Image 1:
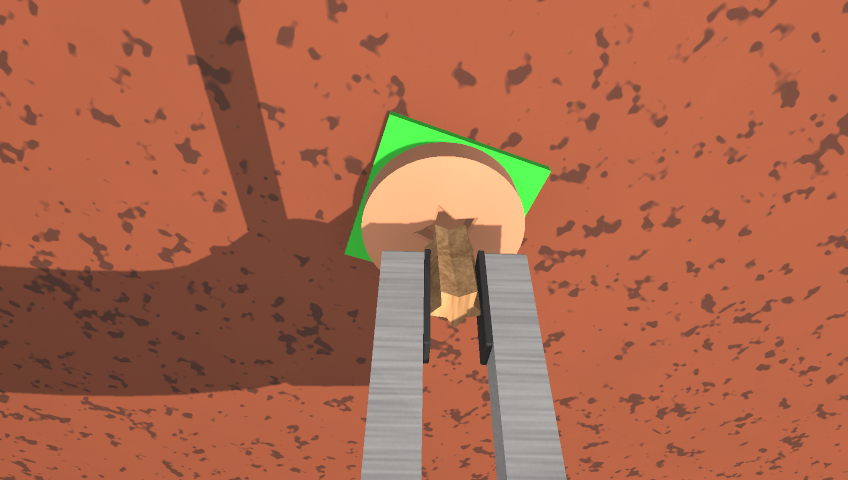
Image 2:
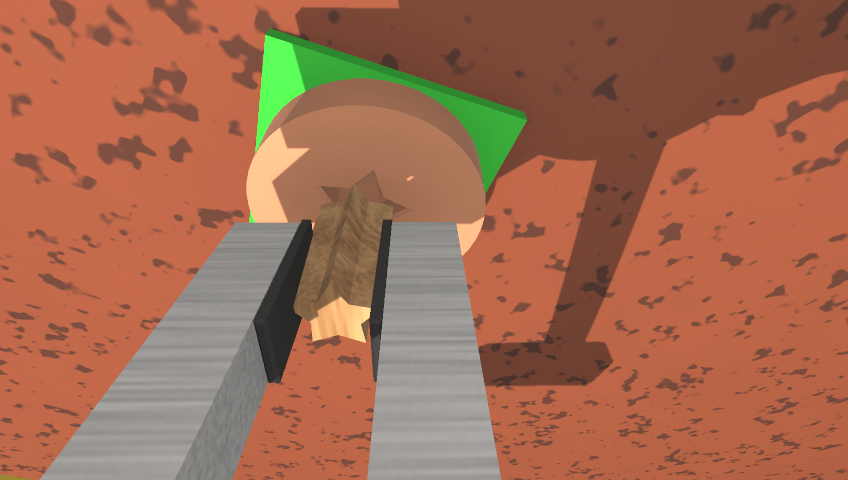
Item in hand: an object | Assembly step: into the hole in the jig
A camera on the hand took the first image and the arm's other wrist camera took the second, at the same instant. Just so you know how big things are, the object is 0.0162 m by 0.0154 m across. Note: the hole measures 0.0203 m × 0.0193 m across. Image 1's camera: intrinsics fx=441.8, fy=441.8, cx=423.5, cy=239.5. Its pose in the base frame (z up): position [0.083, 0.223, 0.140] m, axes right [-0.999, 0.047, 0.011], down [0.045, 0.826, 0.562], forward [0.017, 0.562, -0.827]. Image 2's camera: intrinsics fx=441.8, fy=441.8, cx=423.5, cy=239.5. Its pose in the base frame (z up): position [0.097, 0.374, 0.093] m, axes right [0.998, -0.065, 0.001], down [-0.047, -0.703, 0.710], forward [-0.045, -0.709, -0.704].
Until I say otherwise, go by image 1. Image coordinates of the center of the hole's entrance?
(447, 234)
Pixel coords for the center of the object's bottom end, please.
(448, 241)
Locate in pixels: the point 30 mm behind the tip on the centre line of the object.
(457, 307)
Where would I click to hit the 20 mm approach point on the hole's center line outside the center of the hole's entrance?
(451, 271)
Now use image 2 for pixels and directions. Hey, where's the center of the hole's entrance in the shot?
(360, 209)
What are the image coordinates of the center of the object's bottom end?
(358, 214)
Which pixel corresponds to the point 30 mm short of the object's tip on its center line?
(335, 316)
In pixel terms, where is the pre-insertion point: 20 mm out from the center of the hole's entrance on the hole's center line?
(351, 275)
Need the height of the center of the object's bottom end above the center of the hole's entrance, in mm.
3 mm
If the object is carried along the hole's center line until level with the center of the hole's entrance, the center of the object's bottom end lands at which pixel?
(359, 207)
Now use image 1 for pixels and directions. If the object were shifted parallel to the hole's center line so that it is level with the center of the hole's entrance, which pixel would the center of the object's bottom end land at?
(448, 236)
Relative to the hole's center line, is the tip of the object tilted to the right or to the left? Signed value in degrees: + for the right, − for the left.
-1
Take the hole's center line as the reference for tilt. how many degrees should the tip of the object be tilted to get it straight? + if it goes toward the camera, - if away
-5°
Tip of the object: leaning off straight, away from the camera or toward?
Toward
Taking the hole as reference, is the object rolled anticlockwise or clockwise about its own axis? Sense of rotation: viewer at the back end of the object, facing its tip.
Anticlockwise
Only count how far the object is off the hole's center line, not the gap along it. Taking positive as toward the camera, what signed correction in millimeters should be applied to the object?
+1 mm
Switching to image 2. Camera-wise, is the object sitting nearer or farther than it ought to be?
nearer
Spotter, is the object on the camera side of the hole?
Yes
